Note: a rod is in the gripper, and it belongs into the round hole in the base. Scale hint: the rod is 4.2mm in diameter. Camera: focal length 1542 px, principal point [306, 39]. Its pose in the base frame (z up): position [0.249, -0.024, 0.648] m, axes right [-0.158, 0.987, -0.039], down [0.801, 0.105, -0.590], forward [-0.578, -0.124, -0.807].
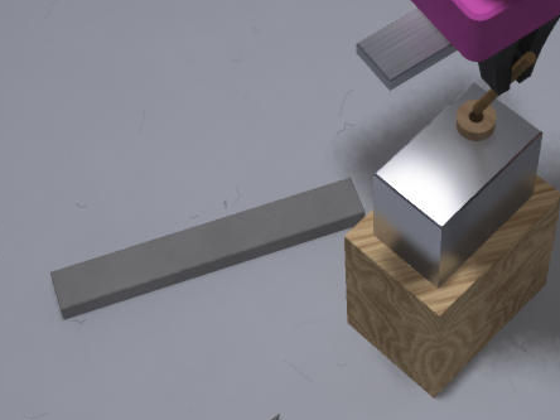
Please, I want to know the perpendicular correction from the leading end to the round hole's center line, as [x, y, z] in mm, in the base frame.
[-0.1, -0.1, 0.0]
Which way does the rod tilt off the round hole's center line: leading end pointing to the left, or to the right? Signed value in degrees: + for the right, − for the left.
-15
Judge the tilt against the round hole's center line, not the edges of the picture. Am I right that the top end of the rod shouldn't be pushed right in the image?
Yes
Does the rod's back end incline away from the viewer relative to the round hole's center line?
No
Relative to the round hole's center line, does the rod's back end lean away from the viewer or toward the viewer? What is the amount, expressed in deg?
15° toward
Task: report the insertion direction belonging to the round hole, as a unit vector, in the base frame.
[0.00, 0.00, -1.00]
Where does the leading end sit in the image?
[477, 109]
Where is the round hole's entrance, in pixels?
[476, 116]
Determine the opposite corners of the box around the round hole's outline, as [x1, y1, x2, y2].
[469, 110, 483, 122]
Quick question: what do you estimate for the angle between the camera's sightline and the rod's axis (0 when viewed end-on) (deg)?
23
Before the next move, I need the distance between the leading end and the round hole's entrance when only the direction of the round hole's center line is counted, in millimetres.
5.3
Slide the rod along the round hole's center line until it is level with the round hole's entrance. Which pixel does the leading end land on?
[476, 116]
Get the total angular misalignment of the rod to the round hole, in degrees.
21
